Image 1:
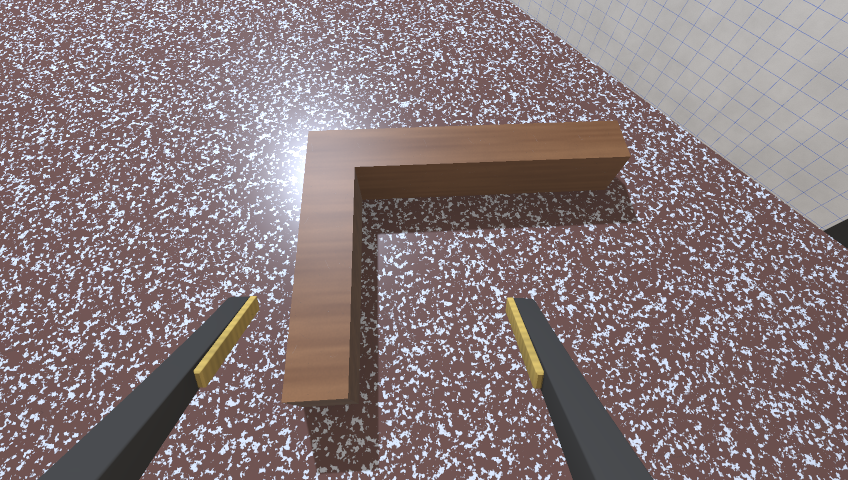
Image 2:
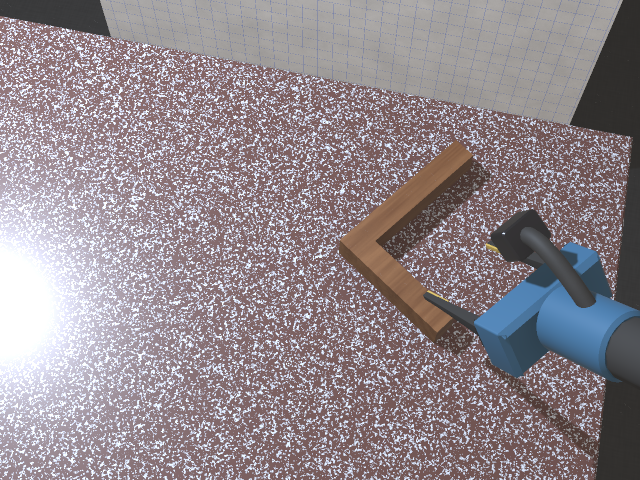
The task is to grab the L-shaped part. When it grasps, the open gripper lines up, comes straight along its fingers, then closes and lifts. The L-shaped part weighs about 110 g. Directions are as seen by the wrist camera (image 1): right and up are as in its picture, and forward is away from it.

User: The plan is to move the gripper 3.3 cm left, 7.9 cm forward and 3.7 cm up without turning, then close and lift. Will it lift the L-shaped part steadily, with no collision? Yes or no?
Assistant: Yes

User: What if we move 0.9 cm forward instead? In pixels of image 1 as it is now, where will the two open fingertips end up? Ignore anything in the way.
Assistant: [271, 297] and [499, 299]
